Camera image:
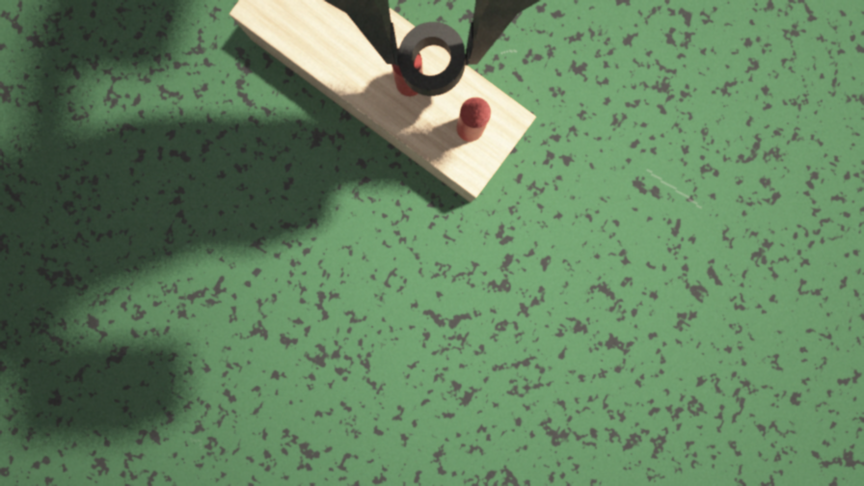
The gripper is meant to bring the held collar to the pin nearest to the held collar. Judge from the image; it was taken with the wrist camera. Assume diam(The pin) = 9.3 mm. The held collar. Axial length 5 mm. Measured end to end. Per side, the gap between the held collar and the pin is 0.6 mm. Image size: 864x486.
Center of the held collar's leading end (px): [432, 64]
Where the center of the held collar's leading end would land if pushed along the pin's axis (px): [432, 67]
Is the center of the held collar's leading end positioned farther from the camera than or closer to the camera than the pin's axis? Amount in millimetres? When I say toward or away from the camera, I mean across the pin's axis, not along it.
2.3 mm closer
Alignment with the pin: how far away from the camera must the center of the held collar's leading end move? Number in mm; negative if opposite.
2.3
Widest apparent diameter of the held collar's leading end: 67 px
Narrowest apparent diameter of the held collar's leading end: 63 px
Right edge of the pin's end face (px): [422, 60]
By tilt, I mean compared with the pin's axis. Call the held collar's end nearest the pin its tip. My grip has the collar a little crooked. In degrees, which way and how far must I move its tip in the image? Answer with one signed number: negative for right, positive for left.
6°
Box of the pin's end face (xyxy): [390, 45, 422, 77]
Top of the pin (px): [406, 61]
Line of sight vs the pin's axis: 26°
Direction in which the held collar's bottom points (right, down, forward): [0.10, 0.00, 0.99]
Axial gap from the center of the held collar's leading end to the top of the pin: 1.9 mm
